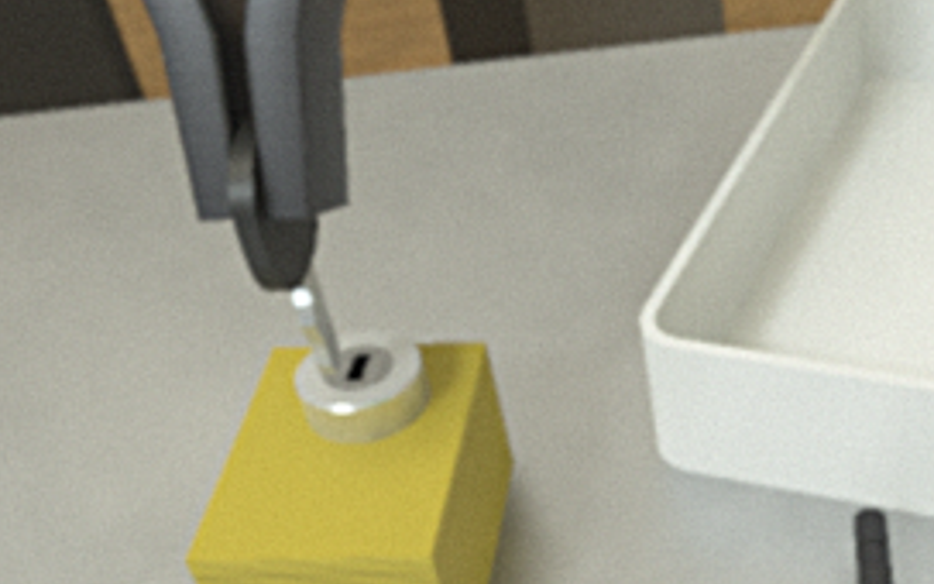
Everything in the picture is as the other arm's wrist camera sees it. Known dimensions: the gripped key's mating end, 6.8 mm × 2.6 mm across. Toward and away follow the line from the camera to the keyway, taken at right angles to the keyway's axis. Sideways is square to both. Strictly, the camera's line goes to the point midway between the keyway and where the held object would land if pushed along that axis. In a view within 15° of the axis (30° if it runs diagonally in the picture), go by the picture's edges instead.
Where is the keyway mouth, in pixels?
[357, 367]
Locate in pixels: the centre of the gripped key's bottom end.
[331, 370]
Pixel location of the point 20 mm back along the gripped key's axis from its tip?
[299, 273]
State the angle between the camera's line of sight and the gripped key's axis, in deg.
54
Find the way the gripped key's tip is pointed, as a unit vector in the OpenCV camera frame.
[0.06, 0.71, 0.70]
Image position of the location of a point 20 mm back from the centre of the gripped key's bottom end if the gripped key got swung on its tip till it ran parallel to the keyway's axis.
[299, 273]
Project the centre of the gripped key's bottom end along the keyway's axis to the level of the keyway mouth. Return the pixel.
[340, 398]
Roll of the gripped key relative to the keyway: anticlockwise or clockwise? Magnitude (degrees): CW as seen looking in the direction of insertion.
Unclear from this view: probably between 12° clockwise and 23° anticlockwise. A closer look or another angle would help.
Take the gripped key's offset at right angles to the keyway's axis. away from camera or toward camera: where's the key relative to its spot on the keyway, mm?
toward camera, 7.2 mm
